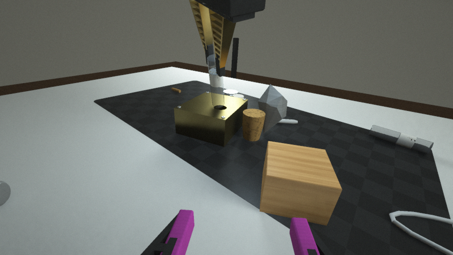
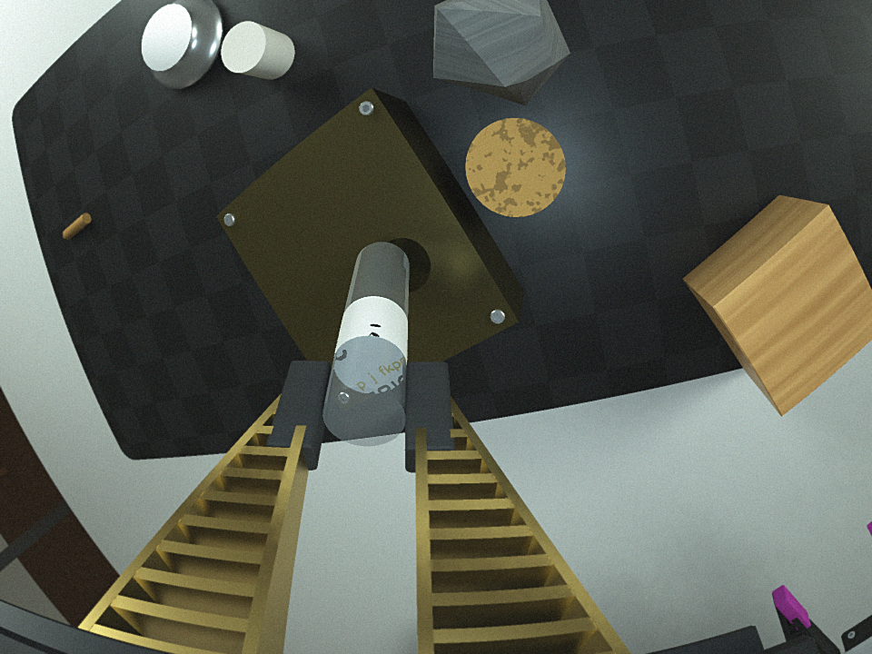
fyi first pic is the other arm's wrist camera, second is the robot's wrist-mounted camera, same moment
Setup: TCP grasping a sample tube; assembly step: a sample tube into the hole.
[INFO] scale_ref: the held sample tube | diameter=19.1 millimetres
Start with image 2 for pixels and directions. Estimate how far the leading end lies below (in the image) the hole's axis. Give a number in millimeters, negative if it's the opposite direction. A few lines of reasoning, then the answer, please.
Leading end at (382, 265), hole at (403, 265)
Gap along the axis ≈ 3.2 mm
Pushed straight in, it lands at (385, 263)
Its miss has a component of 1.7 px up in the image
Scale that way ≈ 2.7 px/mm
Offset = 1.7 / 2.7 = 0.6 mm
Answer: -0.6
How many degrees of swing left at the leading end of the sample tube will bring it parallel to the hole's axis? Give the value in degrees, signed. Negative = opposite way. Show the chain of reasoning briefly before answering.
Leading end at (382, 265)
50 mm back along its center line: (372, 348)
If it were straight, that would be at (322, 303)
The difference has a component of 42.1 px right
At about 3.44 px/mm, that's 42.1 / 3.44 = 12.2 mm
Its back end leans asin(12.2 / 50) = 14° that way, so its leading end points left
Answer: -14
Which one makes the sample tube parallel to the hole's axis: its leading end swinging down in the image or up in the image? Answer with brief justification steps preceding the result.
Leading end at (382, 265)
50 mm back along its center line: (372, 348)
If it were straight, that would be at (322, 303)
The difference has a component of 45.3 px down in the image
At about 3.54 px/mm, that's 45.3 / 3.54 = 12.8 mm
Its back end leans asin(12.8 / 50) = 15° that way, so its leading end points up in the image
Answer: Down
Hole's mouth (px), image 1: (220, 107)
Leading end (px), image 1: (218, 104)
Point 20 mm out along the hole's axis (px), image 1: (220, 95)
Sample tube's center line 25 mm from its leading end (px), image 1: (217, 91)
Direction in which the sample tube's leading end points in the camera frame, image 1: [0.02, 0.68, 0.74]
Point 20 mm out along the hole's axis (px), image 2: (386, 278)
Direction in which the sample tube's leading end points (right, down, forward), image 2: [-0.03, -0.56, 0.83]
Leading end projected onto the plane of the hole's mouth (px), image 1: (218, 106)
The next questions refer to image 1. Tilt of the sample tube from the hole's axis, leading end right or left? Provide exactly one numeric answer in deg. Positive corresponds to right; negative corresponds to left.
+5
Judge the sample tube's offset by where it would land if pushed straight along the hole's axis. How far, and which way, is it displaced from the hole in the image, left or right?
3.1 mm left
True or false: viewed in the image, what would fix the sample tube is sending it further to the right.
True
